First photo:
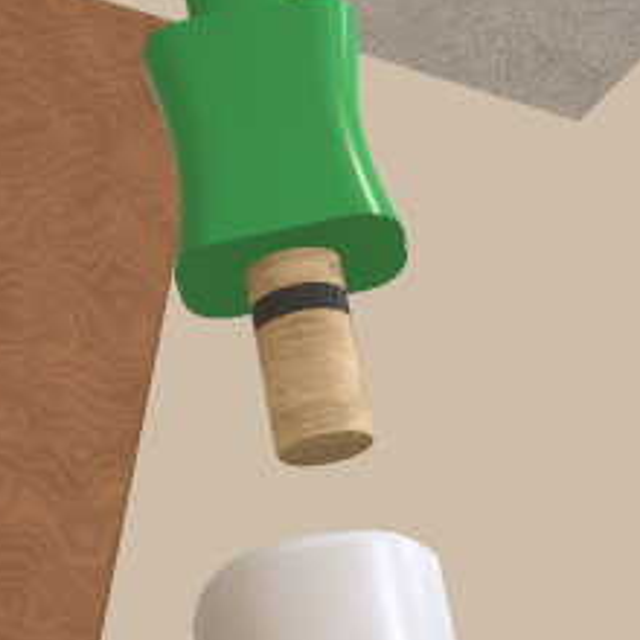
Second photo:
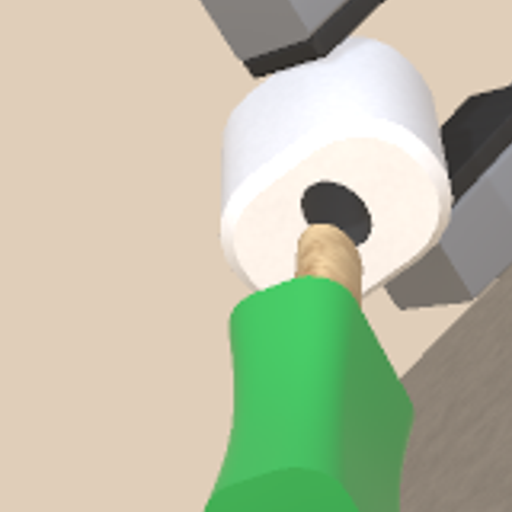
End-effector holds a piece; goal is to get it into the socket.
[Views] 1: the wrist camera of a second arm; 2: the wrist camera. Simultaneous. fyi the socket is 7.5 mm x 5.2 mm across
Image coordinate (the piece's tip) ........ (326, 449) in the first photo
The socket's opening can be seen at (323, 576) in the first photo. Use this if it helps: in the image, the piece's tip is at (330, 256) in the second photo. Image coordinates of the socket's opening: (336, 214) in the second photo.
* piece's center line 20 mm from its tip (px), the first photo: (282, 220)
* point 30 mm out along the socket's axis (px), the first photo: (257, 202)
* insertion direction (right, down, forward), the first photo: [0.16, 0.93, -0.34]
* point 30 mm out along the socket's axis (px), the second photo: (354, 422)
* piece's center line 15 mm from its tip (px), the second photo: (323, 368)
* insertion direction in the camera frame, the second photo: [0.01, -0.63, 0.78]
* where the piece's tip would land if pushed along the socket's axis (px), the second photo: (325, 200)
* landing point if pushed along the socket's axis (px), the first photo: (348, 572)

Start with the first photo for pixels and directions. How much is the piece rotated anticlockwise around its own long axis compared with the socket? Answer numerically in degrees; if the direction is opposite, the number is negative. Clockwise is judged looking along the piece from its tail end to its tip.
-14.1

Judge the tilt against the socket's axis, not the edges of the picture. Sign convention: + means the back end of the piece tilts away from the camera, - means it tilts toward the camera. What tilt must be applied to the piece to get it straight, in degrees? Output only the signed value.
-5.0

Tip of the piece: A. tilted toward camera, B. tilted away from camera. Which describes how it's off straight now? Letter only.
A

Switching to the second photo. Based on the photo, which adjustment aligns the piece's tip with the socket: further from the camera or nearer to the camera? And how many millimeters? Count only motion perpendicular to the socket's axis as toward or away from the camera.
1.6 mm further

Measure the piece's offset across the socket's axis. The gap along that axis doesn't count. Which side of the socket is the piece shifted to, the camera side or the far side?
The camera side, 1.6 mm.
